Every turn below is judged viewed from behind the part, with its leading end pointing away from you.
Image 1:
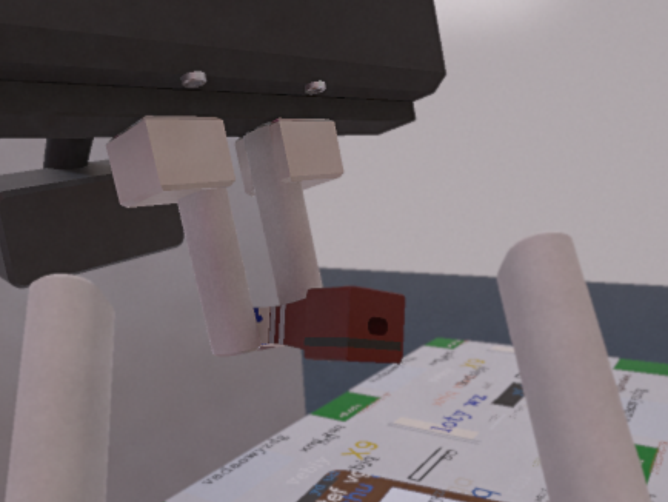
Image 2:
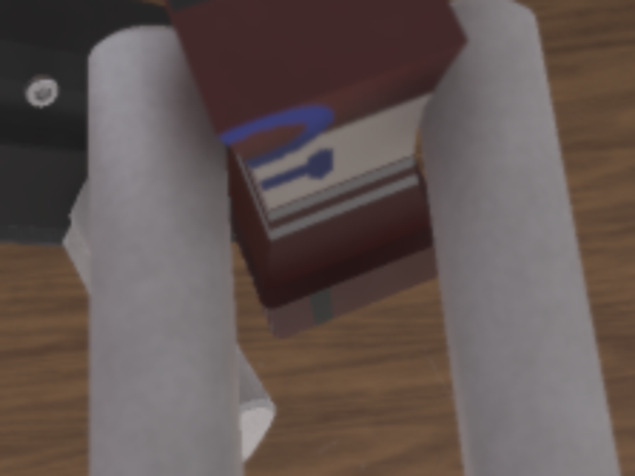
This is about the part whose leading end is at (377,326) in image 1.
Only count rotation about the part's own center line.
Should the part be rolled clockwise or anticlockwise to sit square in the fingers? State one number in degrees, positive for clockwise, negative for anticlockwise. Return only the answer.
+17
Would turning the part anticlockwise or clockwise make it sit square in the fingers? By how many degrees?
Clockwise, 17°
